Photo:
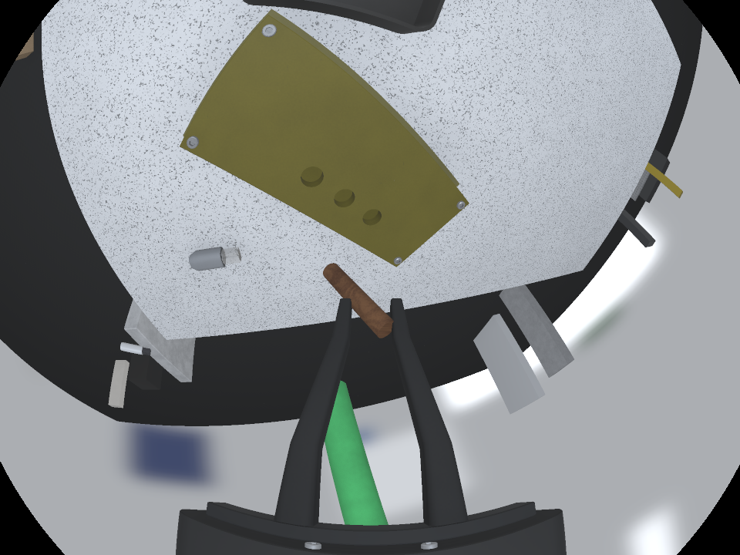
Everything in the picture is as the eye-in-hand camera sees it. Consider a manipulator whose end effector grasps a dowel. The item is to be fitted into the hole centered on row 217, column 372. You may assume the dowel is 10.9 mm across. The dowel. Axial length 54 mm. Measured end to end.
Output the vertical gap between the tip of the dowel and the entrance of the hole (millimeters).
12.3
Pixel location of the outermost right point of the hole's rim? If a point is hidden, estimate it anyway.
[381, 214]
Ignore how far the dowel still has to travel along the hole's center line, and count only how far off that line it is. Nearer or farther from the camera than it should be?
farther
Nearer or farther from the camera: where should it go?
nearer
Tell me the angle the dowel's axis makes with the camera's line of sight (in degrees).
45.9
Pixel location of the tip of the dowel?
[330, 270]
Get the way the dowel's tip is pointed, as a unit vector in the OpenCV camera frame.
[-0.59, -0.53, 0.60]
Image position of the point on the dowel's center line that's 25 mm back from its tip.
[353, 294]
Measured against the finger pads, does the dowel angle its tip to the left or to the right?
Left
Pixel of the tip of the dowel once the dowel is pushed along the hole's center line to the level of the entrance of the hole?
[327, 257]
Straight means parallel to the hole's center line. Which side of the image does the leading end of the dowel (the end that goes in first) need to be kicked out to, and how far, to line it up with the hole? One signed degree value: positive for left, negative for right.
-21.2°
